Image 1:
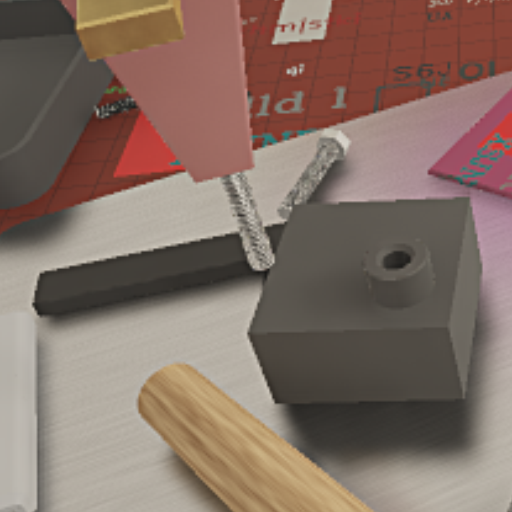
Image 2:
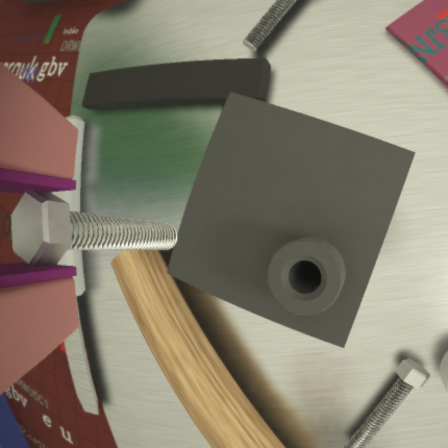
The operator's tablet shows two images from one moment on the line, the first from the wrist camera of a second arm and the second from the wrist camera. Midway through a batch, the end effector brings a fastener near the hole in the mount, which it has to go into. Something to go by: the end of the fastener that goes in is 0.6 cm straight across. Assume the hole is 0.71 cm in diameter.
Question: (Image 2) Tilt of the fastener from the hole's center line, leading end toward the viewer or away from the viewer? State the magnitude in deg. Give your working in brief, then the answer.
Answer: If it were straight, the fastener would be seen about 32° from end-on
It's seen about 32° from end-on
Its rear end leans 32 - 32 = 0°
So: 0 deg
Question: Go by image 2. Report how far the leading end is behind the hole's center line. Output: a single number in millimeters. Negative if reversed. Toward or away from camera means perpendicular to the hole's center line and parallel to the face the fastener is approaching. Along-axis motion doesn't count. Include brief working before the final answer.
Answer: Image 2: leading end at (167, 236), hole at (303, 278)
Image 1: leading end at (263, 263), hole at (395, 256)
Let g be the gap along the axis, d the offset away from image 2's camera, and s the offset downward in image 2
s ≈ -15.0 mm
In image 2 it looks 18.7 mm out along the axis: 0.23 g + 0.87 d + 0.44 s = 18.7
In image 1 it looks 6.2 mm out along the axis: 0.76 g - 0.17 d - 0.62 s = 6.2
Solving: g = 2.3 mm, d = 28.5 mm
So: 28.5
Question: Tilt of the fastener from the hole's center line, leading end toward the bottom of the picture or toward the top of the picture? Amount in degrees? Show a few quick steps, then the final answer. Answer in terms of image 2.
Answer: Leading end at (167, 236)
30 mm back along its center line: (70, 230)
If it were straight, that would be at (70, 240)
The difference has a component of 9.5 px toward the top of the picture
At about 6.65 px/mm, that's 9.5 / 6.65 = 1.4 mm
Its rear end leans asin(1.4 / 30) = 3° that way, so its leading end points toward the bottom of the picture
So: 3 deg down
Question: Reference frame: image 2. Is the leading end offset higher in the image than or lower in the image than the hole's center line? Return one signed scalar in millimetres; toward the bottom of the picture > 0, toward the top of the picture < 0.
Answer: -15.0
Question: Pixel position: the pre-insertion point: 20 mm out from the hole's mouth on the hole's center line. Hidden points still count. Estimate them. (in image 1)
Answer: (379, 193)
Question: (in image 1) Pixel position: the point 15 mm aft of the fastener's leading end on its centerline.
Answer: (246, 214)
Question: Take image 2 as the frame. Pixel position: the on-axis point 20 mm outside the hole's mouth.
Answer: (280, 297)
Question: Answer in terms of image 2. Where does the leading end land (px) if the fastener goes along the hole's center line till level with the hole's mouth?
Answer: (172, 236)
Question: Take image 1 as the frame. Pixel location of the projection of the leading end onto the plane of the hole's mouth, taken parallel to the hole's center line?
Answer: (265, 269)
